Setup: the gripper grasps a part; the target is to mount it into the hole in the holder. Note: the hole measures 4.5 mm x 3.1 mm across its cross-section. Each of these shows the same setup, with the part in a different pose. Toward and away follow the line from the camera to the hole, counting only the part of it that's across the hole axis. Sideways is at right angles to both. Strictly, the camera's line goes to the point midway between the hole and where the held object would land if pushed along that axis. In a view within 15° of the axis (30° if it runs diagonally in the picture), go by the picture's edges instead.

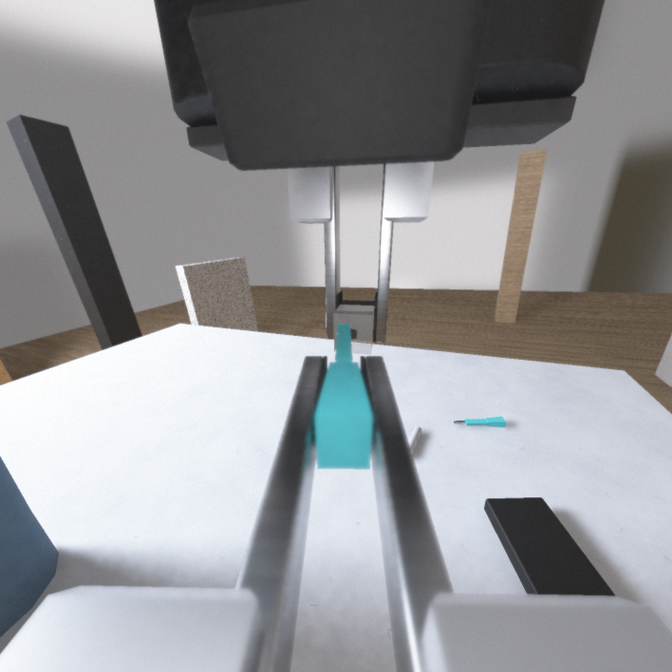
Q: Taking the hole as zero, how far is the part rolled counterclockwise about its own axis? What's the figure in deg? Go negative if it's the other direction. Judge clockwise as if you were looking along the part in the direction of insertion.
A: 0
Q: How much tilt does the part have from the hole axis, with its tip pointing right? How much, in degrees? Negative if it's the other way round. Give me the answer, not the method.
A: -9
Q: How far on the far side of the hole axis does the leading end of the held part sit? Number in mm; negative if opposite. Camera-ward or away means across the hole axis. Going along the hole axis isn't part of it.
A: -3.9
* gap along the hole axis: 2.9 mm

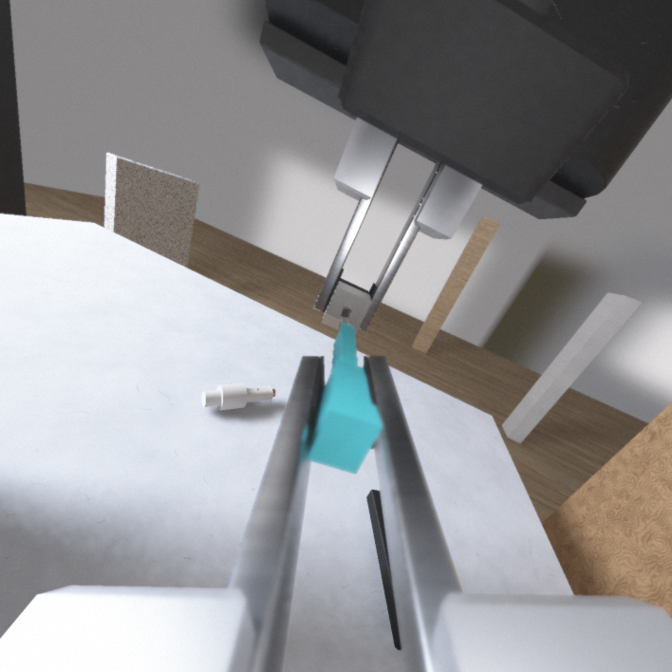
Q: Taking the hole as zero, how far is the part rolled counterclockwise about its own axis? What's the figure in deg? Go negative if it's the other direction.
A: 3
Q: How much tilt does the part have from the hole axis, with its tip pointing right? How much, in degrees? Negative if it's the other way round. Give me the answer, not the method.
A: -2
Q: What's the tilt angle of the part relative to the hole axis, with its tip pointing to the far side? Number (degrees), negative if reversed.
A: -2
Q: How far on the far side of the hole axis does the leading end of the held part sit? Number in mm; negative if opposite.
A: 1.3
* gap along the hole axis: 8.6 mm

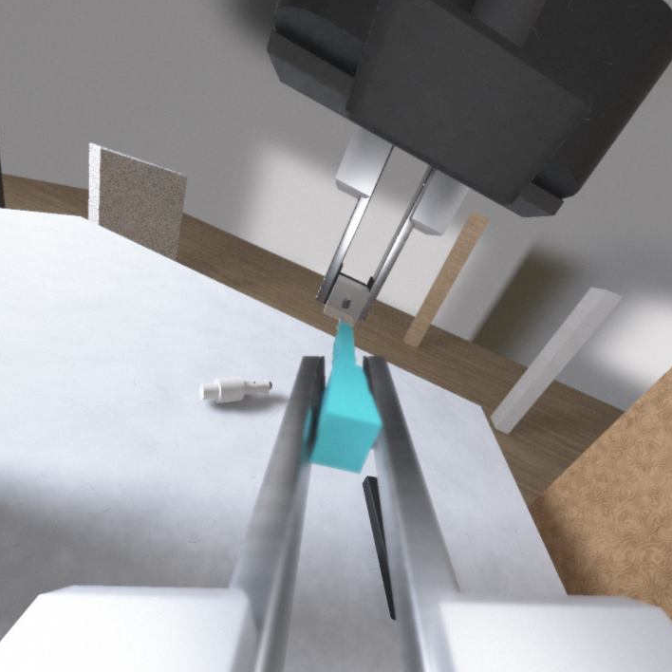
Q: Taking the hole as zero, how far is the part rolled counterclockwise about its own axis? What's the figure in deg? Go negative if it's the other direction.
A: 8
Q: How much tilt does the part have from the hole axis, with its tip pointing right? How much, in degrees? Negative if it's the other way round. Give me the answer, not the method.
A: 0
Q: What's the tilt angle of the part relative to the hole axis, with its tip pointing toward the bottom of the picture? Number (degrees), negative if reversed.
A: -1
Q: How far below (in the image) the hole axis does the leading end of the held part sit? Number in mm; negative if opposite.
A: 2.1
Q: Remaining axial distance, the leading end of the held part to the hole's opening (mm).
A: Hard to tell from nearly end-on: about 8 to 20 mm. A side view would help.

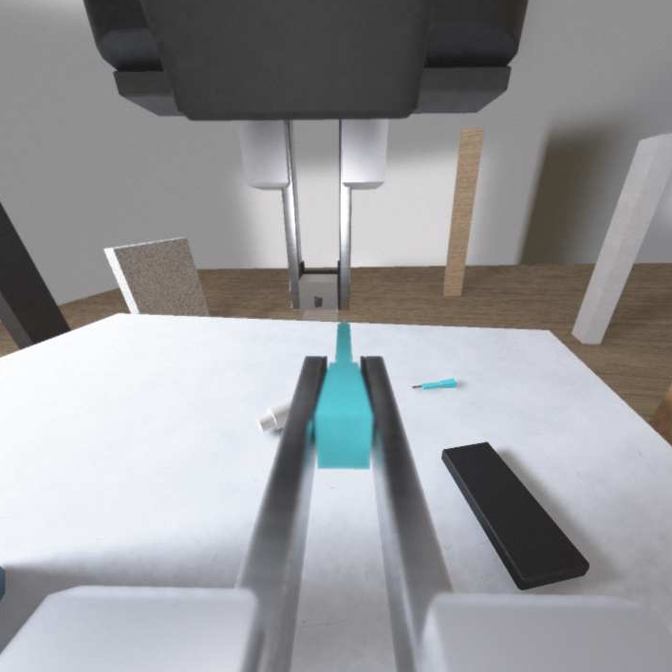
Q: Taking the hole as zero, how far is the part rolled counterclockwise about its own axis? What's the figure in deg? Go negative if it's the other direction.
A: 0
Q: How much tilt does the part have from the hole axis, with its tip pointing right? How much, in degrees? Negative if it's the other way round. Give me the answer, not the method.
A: 1
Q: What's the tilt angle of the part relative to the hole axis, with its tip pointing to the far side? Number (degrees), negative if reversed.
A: 2
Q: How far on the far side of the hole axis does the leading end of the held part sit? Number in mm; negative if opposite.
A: 3.7
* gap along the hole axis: 8.8 mm

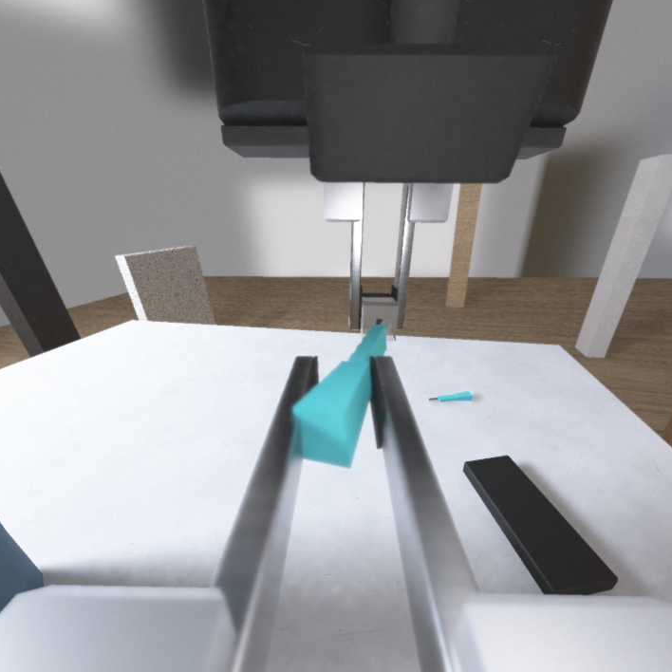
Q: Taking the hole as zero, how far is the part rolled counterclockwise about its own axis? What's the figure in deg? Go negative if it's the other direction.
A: 8
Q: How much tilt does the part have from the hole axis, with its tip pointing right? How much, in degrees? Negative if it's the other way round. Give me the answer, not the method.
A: 17
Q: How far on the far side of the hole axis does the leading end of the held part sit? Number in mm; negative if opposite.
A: -5.7
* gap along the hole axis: 17.3 mm

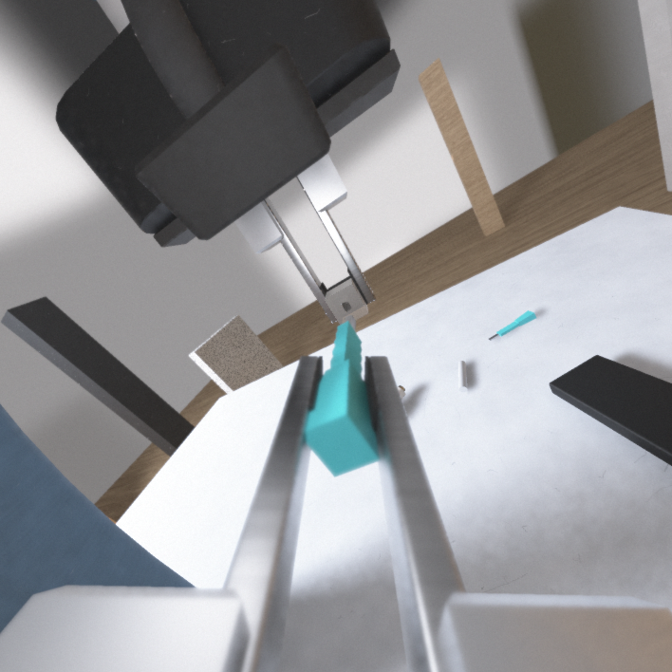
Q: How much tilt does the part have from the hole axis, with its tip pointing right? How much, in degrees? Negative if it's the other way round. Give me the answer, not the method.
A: 2
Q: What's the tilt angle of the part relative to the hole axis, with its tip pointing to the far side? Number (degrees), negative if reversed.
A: -1
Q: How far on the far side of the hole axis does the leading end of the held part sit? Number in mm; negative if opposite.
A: -3.0
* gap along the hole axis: 27.0 mm

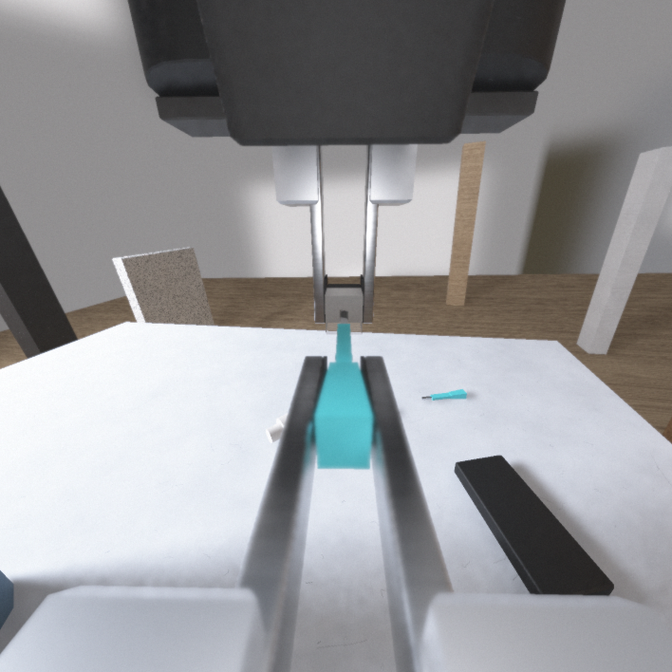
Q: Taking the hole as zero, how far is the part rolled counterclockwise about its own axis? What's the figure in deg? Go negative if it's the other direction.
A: 0
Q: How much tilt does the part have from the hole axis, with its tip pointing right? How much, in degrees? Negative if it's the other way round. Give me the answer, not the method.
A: 0
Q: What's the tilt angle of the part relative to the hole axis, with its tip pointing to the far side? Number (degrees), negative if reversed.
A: 0
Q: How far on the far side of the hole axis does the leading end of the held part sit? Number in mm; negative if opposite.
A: 0.0
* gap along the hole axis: 7.8 mm

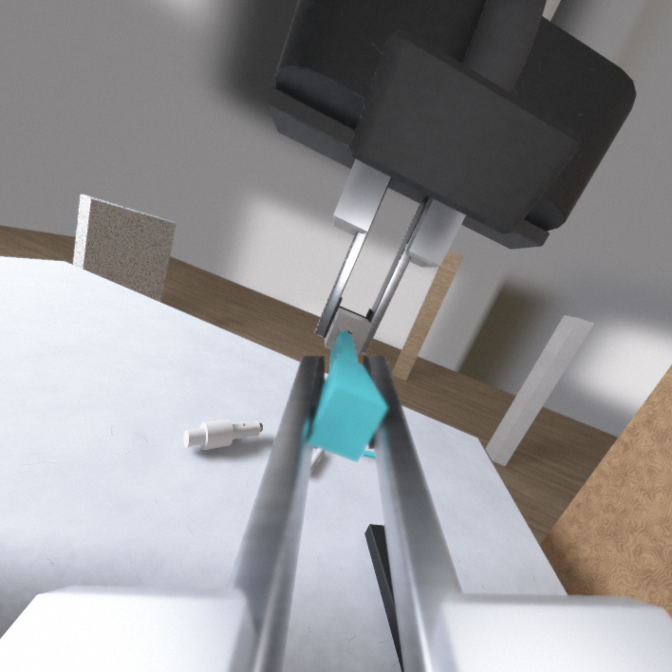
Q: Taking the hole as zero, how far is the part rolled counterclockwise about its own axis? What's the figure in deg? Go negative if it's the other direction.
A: -1
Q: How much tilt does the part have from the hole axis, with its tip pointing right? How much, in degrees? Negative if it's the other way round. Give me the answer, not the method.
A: 2
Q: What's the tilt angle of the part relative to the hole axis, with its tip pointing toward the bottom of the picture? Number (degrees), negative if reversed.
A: -1
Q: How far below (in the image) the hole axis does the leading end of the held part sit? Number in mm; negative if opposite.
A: -3.5
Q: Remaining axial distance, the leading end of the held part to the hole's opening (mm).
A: Hard to tell from nearly end-on: about 1 to 13 mm. A side view would help.
